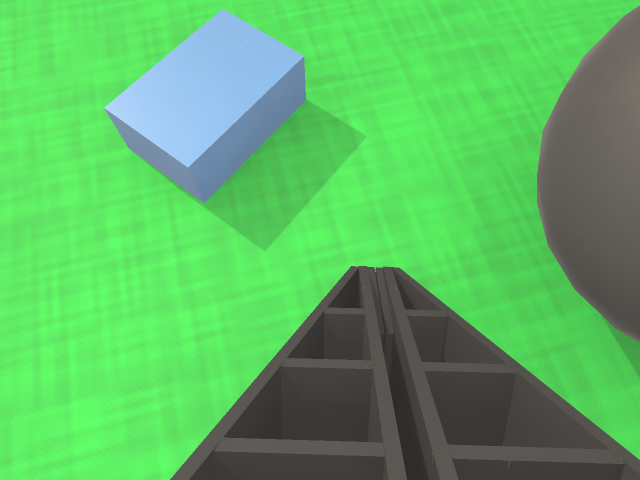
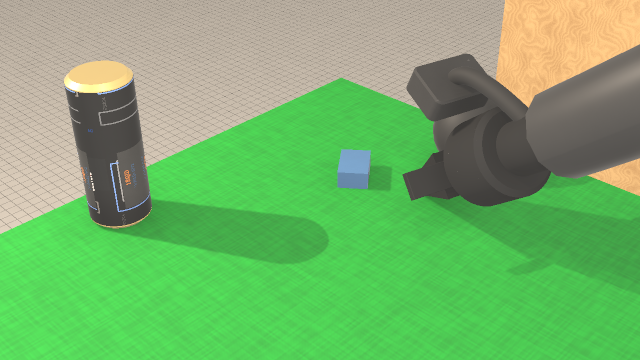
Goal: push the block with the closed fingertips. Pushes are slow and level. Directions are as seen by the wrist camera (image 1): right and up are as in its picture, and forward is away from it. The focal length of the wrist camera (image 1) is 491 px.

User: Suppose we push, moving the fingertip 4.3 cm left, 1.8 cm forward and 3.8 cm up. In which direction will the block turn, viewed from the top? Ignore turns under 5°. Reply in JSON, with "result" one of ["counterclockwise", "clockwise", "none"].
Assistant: {"result": "clockwise"}
